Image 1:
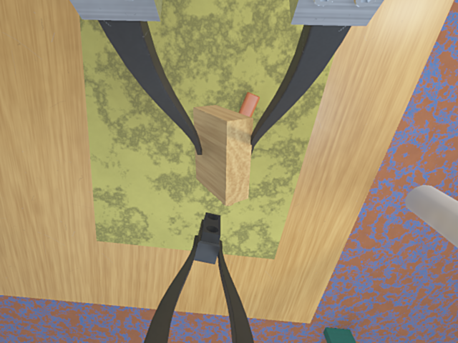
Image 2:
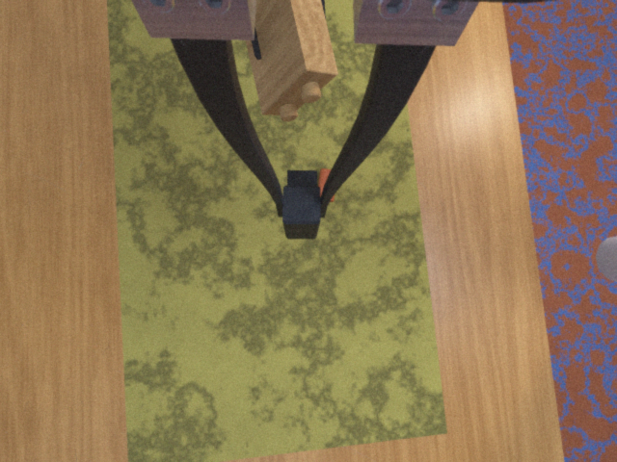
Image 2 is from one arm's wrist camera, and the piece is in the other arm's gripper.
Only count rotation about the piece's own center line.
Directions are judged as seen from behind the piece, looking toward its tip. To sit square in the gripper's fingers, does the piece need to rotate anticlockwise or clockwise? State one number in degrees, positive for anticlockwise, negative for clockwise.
-32
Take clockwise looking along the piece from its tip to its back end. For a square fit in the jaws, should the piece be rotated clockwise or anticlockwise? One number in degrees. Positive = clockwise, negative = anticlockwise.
-32
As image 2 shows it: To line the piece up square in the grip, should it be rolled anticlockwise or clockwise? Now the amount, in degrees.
Anticlockwise, 32 degrees
